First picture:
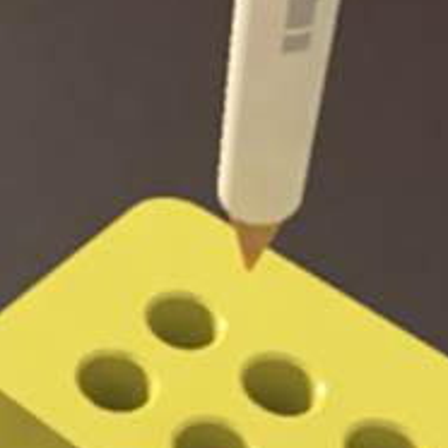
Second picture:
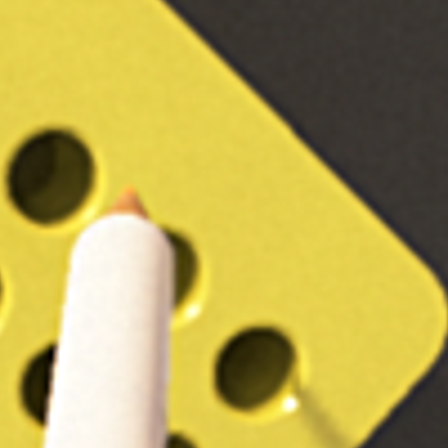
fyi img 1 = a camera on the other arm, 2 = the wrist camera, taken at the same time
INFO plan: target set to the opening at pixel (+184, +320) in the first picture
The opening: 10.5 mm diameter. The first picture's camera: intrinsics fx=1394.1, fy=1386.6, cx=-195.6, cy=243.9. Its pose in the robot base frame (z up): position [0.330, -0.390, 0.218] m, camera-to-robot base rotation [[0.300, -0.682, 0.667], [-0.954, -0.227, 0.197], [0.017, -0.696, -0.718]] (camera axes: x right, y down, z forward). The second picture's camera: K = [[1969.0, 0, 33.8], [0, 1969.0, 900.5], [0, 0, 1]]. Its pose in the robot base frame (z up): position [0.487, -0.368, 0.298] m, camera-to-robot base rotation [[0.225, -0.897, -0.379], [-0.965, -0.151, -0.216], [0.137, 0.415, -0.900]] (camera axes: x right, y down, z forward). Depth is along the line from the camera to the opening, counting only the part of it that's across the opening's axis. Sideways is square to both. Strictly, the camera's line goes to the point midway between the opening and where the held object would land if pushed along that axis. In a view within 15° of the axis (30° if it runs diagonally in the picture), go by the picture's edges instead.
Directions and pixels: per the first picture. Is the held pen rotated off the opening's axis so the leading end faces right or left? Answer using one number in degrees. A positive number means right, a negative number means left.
6
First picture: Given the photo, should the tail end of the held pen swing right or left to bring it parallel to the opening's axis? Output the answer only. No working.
Right
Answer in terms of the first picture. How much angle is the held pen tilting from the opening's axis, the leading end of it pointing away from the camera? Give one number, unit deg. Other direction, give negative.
18
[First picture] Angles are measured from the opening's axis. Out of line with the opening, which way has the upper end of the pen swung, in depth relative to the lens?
Toward the lens
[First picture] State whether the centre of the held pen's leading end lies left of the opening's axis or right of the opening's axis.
Right
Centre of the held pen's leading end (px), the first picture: (248, 269)
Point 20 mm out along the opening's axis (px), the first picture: (215, 224)
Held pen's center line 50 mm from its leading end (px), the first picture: (279, 54)
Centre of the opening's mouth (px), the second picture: (54, 180)
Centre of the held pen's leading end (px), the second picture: (129, 190)
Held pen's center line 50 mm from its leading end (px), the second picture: (111, 389)
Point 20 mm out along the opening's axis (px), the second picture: (82, 196)
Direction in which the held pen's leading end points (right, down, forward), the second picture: [0.07, -0.63, 0.77]
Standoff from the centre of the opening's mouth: 11.8 mm
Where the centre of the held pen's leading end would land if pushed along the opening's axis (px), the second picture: (110, 180)
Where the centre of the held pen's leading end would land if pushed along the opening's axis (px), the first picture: (229, 323)
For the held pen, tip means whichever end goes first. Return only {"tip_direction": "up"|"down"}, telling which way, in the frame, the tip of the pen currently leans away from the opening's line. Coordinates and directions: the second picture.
{"tip_direction": "up"}
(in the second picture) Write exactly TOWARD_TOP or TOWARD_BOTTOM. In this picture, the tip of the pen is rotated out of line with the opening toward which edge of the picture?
TOWARD_TOP
